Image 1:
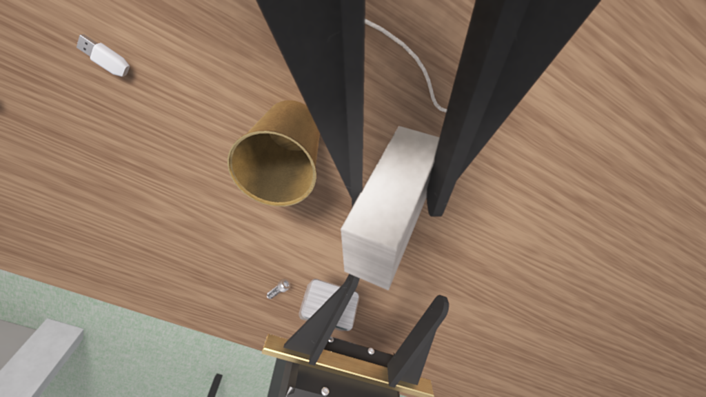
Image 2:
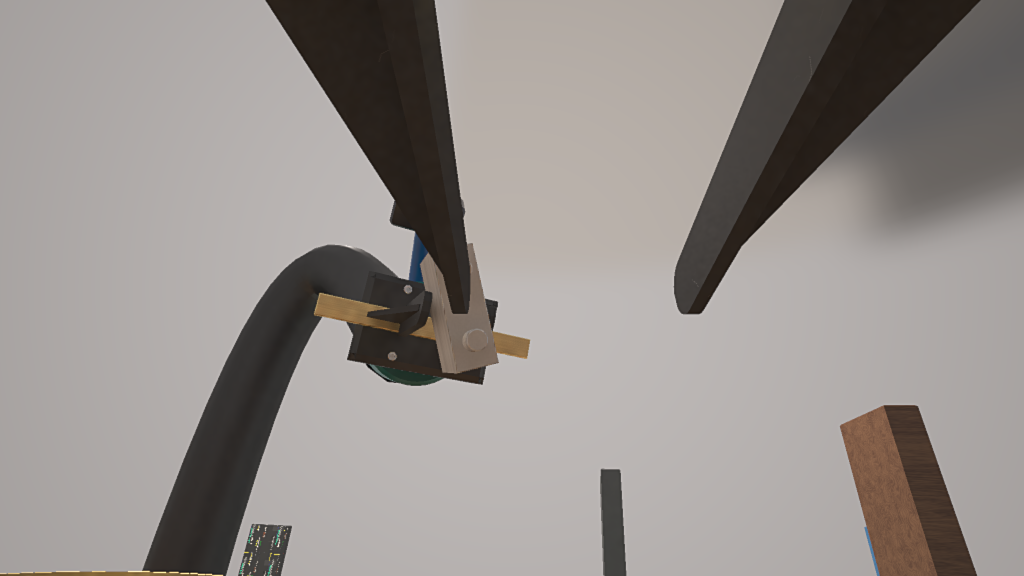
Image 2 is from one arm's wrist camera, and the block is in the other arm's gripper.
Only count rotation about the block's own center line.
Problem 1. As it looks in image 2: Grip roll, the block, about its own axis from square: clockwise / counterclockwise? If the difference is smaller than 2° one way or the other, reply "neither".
counterclockwise
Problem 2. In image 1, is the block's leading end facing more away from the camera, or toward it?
away
